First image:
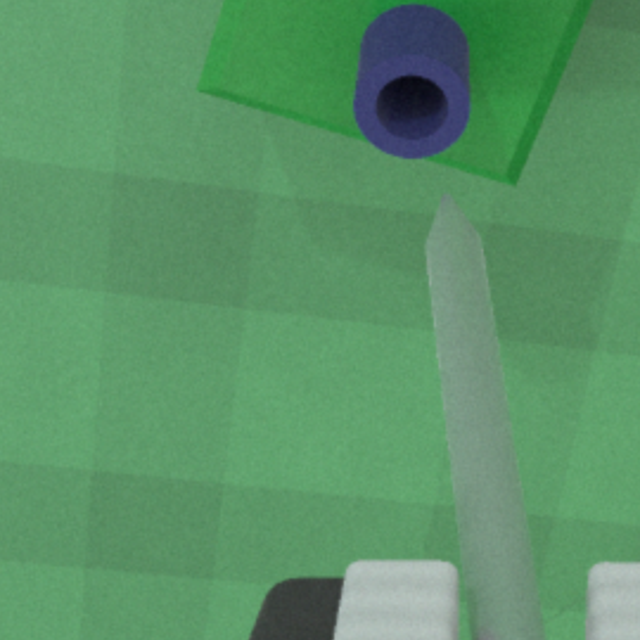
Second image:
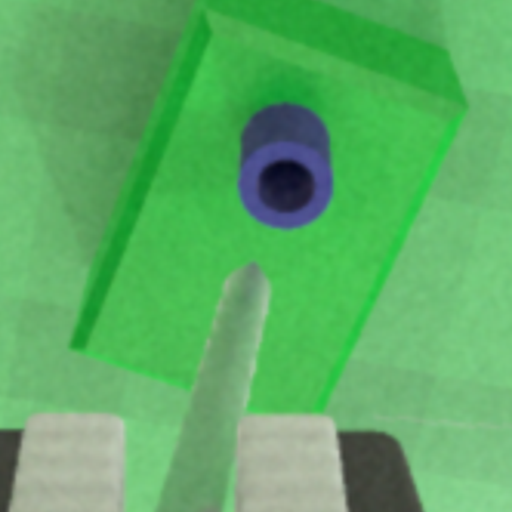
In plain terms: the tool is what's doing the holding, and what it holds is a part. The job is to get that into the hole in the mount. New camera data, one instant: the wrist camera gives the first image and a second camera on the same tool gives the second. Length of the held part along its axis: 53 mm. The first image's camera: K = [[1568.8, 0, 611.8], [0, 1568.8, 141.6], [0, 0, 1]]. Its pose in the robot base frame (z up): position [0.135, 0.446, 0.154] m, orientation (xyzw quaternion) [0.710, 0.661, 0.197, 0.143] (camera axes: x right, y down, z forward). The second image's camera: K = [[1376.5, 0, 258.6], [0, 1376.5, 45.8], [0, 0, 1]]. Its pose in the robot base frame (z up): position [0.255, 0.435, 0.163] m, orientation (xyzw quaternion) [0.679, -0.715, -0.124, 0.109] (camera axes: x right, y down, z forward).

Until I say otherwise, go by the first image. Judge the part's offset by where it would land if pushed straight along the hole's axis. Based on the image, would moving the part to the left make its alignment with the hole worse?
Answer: No
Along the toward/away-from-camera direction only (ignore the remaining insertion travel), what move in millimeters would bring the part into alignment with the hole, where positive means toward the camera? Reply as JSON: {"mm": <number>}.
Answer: {"mm": -0.6}
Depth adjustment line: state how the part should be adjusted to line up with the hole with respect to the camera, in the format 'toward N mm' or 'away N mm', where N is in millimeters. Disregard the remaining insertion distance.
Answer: away 0.6 mm
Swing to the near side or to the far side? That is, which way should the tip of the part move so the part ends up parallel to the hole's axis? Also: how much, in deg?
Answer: far side, 6°
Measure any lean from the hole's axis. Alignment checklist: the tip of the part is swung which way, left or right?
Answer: left
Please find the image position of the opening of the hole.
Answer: (412, 107)
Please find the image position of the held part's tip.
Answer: (446, 196)
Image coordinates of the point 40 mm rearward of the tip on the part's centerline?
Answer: (505, 615)
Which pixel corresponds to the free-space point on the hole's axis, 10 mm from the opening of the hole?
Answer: (409, 163)
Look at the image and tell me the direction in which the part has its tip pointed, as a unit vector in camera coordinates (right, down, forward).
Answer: [-0.17, -0.56, 0.81]
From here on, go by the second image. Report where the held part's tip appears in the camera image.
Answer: (254, 263)
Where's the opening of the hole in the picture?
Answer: (285, 186)
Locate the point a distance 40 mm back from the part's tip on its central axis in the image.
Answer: (194, 490)
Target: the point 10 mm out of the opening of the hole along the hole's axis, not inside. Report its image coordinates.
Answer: (286, 229)
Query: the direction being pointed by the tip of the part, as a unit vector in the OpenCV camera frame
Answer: [0.09, -0.21, 0.97]
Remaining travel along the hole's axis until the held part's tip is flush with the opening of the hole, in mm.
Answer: 16.3 mm
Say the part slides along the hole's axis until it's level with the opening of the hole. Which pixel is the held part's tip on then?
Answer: (256, 189)
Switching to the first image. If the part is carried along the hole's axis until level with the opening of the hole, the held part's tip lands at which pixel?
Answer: (447, 102)
